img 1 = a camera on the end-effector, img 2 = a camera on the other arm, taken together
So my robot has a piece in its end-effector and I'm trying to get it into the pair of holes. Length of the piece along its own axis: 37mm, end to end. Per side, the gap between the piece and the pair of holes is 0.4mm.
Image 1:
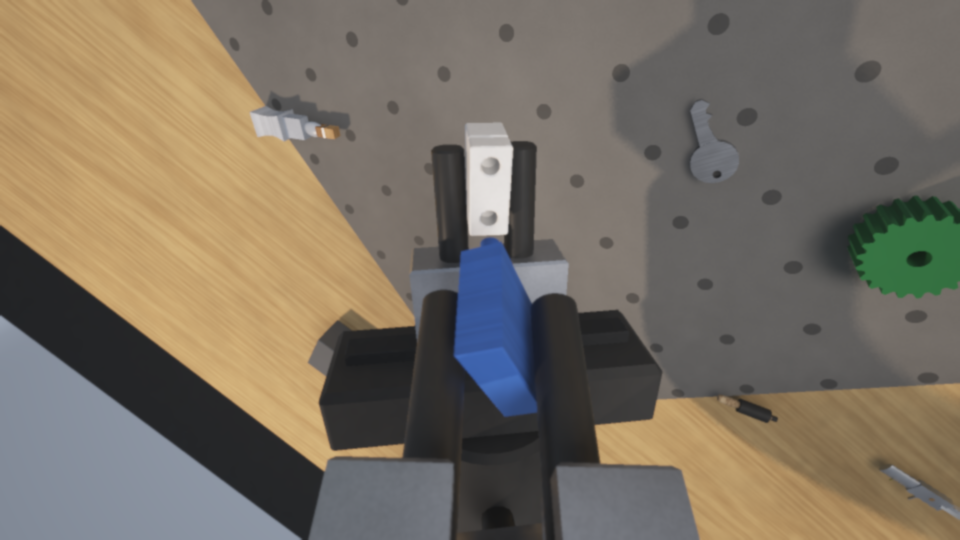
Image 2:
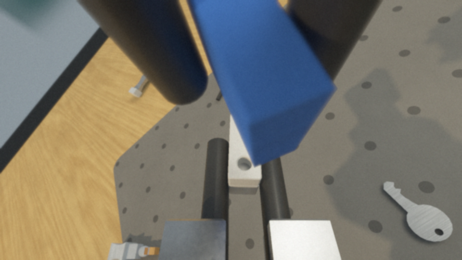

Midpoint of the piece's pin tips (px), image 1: [501, 264]
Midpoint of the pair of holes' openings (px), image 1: [490, 194]
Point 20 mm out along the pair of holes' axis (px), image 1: [498, 225]
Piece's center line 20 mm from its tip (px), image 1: [502, 325]
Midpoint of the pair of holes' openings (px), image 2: [244, 143]
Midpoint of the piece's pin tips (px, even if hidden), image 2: [249, 114]
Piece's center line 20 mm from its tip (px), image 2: [245, 76]
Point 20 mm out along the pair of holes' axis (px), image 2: [247, 115]
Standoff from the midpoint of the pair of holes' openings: 29.7 mm
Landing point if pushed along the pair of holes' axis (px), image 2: [244, 157]
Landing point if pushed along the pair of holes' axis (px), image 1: [489, 212]

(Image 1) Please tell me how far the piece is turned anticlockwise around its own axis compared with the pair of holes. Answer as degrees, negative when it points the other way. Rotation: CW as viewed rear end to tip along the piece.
23

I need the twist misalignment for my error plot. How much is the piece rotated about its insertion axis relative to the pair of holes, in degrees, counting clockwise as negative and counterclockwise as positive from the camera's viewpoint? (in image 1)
23°

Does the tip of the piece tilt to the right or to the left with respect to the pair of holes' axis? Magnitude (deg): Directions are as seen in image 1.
9° right

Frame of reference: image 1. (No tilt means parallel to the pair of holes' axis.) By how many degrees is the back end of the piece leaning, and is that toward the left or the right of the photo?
9°, toward the left.

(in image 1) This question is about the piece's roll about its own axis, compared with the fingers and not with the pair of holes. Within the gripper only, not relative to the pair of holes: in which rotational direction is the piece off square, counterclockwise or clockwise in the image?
Counterclockwise

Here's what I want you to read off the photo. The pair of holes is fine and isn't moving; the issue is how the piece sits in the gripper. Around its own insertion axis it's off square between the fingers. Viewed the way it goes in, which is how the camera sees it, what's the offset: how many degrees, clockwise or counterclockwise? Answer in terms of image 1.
23 degrees counterclockwise

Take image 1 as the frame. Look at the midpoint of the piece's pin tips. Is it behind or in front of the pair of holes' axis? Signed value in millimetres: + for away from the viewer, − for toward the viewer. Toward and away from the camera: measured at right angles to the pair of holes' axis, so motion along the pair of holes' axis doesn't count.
6.5

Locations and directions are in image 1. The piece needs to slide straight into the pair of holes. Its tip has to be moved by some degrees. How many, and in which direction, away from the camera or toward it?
11 degrees, away from the camera.

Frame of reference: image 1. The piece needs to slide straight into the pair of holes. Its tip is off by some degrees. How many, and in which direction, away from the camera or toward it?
11 degrees, toward the camera.

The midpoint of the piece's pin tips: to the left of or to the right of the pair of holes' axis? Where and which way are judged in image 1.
Left

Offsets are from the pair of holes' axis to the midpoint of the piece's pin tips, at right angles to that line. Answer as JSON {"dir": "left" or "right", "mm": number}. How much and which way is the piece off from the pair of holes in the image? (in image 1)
{"dir": "left", "mm": 1.7}
